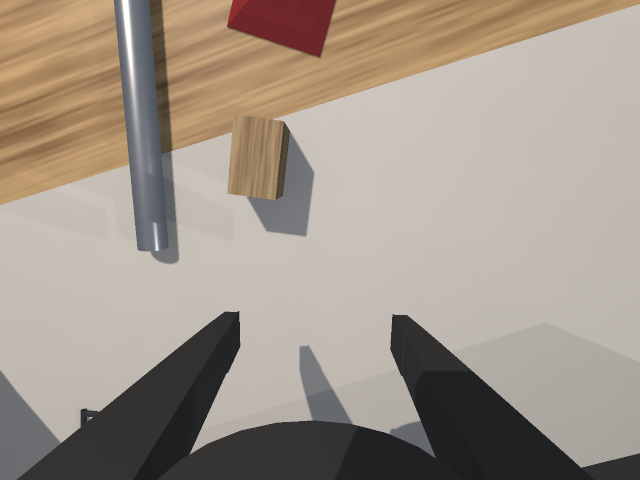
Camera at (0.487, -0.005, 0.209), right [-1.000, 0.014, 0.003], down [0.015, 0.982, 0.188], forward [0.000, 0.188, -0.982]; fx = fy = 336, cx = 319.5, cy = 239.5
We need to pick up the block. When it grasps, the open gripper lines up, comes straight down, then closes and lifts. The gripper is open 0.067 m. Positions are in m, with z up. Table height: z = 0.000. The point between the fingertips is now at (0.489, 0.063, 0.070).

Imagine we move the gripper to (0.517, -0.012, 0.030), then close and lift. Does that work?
Yes.

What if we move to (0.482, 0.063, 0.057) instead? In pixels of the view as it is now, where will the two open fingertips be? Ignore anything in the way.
(260, 315) and (399, 318)

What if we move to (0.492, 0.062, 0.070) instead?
(234, 328) and (385, 330)
